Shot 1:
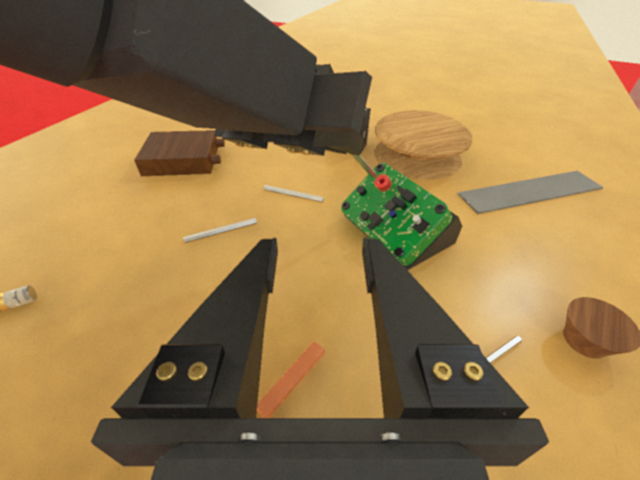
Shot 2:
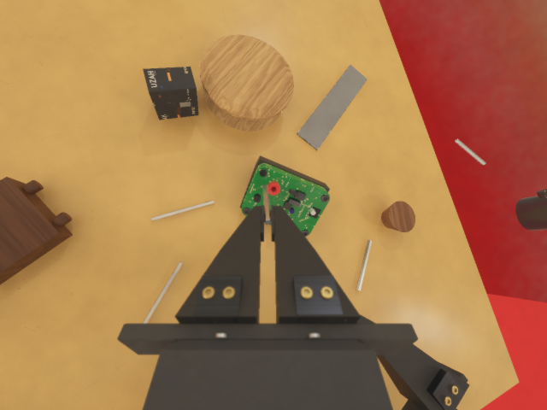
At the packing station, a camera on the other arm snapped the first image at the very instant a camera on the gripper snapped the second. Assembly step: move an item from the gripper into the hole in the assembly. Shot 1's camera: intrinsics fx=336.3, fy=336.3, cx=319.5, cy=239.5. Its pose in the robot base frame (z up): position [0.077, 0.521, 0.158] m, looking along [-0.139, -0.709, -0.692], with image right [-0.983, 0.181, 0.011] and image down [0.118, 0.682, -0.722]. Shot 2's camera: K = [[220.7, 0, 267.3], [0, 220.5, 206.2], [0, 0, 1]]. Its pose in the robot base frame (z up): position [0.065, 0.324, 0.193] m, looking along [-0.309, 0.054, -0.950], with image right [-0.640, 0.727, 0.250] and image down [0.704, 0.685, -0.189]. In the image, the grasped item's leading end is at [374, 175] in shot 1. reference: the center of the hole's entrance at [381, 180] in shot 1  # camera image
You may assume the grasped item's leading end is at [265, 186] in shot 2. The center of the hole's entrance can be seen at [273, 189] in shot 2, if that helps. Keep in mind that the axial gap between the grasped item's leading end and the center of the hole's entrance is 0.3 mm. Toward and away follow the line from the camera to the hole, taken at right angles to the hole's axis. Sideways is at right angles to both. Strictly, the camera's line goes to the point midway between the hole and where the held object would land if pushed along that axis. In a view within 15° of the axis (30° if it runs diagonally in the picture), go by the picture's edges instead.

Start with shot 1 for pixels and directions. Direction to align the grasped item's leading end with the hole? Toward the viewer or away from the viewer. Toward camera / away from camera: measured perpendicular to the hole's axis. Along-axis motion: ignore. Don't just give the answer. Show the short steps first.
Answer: Shot 1: tip at [374, 175], hole at [381, 180]
Shot 2: tip at [265, 186], hole at [273, 189]
Let g be the gap along the axis, d the offset away from shot 1's camera, and s the offset to the right in shot 1
s ≈ -2.0 mm
In shot 1 it looks 6.3 mm out along the axis: 0.6 g + 0.8 d + 0.01 s = 6.3
In shot 2 it looks -3.5 mm out along the axis: 0.34 g - 0.66 d - 0.68 s = -3.5
Solving: g = 0.4 mm, d = 7.6 mm
Final answer: Toward
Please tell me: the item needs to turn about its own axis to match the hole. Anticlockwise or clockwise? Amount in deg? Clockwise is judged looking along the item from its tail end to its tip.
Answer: Unclear from this view: somewhere between 39 deg clockwise and 4 deg anticlockwise. A closer look or another angle would help.
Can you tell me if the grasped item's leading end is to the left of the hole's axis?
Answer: Yes
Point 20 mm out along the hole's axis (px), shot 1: [370, 166]
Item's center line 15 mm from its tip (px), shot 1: [366, 166]
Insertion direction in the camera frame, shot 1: [0.50, 0.35, 0.80]
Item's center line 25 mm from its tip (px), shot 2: [266, 200]
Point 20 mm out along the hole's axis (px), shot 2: [274, 198]
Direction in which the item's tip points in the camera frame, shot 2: [-0.04, -0.48, 0.88]
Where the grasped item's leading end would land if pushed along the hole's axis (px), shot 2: [265, 186]
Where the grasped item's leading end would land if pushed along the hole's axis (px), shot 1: [374, 175]
